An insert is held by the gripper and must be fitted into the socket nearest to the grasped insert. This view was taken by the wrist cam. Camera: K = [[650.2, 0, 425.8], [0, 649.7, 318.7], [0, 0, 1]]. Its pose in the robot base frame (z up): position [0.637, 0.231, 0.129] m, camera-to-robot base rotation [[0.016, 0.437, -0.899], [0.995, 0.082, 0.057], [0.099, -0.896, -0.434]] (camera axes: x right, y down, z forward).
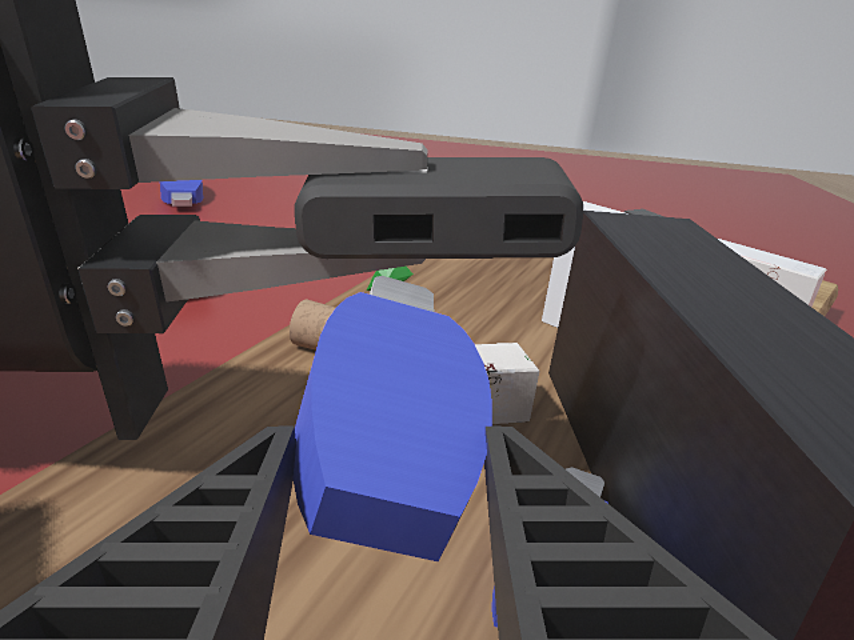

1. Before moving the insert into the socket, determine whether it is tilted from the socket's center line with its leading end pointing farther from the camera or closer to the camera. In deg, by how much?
closer, 1°
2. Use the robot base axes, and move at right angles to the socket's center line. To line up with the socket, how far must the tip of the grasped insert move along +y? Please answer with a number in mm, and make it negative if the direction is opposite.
-0.3
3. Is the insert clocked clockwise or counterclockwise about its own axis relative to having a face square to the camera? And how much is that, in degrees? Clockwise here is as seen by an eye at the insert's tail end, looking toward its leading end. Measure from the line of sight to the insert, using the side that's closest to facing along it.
clockwise, 13°
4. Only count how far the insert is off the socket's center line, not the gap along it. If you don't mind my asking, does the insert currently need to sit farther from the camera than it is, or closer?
closer
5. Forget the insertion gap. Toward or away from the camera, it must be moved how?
Toward the camera
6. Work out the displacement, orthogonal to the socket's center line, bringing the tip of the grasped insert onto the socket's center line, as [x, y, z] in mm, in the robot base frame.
[0.3, -0.3, 4.4]
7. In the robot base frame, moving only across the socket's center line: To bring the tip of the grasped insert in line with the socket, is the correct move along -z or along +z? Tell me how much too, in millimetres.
+z, 4.4 mm
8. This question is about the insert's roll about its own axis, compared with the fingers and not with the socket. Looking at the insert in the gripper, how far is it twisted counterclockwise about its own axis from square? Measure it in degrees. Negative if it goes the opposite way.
-18
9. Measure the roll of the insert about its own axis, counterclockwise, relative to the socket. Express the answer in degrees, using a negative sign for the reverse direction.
-18
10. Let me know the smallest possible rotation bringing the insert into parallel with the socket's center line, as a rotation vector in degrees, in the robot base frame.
[0, -1, 0]
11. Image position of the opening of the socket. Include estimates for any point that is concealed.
(403, 228)
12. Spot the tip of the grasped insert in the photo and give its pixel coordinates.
(401, 290)
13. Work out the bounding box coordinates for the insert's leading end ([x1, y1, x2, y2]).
[376, 275, 425, 304]
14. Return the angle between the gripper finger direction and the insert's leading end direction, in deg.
0°
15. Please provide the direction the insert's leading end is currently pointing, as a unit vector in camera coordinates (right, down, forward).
[0.00, -0.51, 0.86]
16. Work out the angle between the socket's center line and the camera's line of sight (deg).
22°
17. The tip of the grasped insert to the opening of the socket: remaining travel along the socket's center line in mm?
21.6 mm
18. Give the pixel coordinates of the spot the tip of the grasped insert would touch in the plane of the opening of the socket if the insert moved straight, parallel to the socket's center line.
(403, 247)
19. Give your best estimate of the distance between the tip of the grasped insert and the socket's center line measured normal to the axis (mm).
4.4 mm
